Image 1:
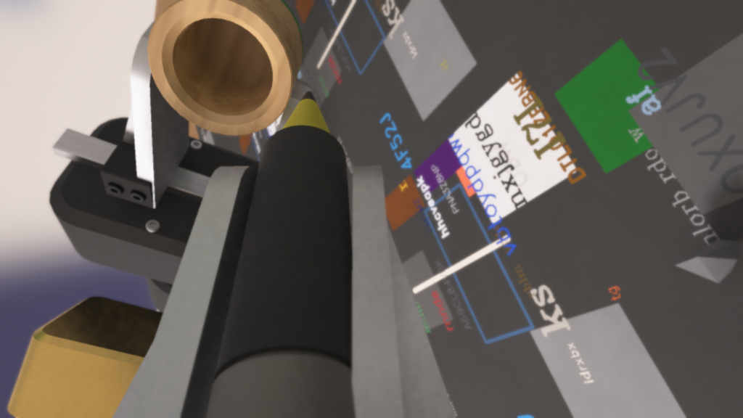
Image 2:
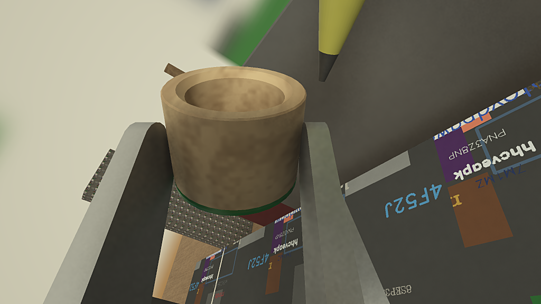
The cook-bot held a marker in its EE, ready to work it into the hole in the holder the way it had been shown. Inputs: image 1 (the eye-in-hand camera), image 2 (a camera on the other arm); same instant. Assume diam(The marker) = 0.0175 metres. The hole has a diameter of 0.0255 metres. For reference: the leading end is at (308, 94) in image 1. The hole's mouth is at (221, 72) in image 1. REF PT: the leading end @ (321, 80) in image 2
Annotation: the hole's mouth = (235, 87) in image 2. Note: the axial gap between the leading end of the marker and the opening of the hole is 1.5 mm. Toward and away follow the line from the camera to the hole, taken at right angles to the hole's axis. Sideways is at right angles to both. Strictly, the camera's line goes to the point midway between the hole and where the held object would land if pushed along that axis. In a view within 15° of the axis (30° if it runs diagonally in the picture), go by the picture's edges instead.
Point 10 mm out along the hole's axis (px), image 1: (210, 86)
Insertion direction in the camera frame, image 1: [-0.03, -0.60, 0.80]
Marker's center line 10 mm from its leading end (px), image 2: (331, 41)
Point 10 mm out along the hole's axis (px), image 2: (234, 46)
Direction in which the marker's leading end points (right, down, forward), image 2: [-0.13, 0.80, 0.58]
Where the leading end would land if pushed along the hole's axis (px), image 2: (320, 85)
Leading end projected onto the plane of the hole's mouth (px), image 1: (309, 92)
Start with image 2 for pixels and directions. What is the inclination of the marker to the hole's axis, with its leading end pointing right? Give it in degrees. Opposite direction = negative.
-5
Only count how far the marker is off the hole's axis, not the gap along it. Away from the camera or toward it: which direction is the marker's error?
Away from the camera.
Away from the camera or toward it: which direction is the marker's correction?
Toward the camera.
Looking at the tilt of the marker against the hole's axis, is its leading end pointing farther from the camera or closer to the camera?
Farther
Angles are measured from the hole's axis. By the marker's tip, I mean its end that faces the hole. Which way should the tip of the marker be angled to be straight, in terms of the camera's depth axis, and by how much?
Toward the camera, 3°
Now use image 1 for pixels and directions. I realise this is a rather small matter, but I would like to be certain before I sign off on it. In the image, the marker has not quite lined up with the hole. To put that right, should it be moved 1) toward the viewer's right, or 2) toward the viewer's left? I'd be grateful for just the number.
2
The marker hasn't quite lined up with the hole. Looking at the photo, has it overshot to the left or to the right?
It has overshot to the right.
